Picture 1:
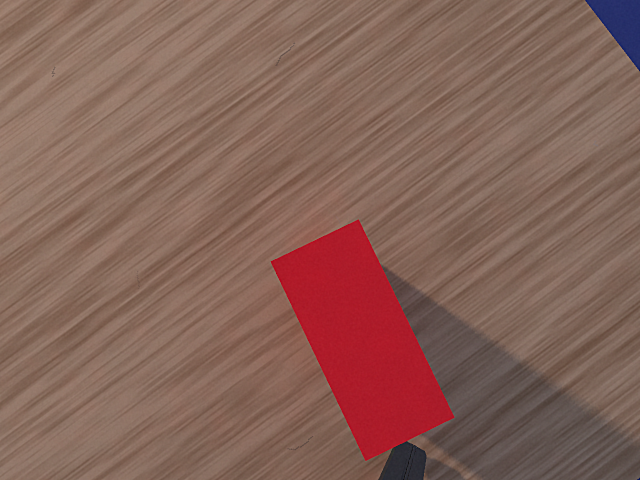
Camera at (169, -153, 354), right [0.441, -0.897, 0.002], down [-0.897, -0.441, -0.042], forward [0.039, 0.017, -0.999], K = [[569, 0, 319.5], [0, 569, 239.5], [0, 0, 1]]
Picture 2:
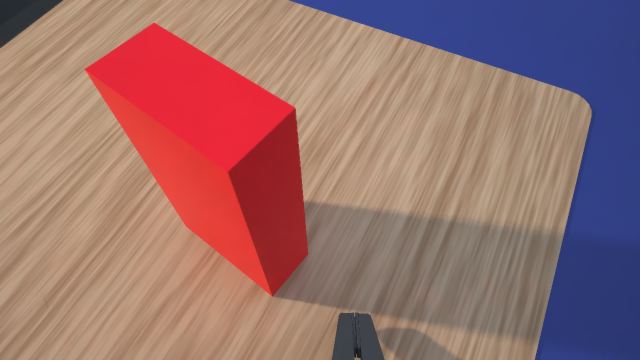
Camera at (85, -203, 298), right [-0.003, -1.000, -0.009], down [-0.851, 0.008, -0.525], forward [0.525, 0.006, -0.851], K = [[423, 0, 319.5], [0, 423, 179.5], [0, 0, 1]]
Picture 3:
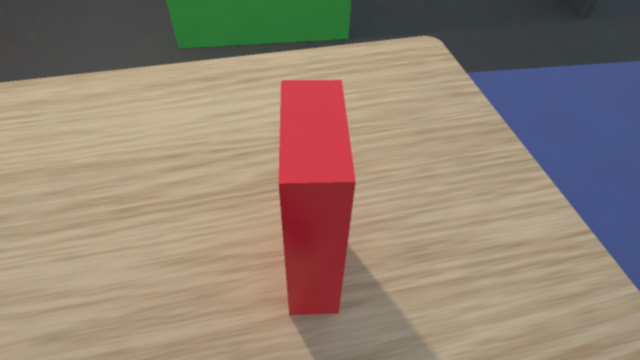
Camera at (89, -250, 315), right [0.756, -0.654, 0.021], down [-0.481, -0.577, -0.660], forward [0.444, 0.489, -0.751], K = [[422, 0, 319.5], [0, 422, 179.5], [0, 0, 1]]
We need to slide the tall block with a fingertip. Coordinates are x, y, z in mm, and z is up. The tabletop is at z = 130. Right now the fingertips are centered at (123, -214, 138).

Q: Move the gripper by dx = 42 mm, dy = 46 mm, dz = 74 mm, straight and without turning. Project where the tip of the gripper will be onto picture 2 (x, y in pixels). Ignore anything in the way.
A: (195, 92)

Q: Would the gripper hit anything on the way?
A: Yes
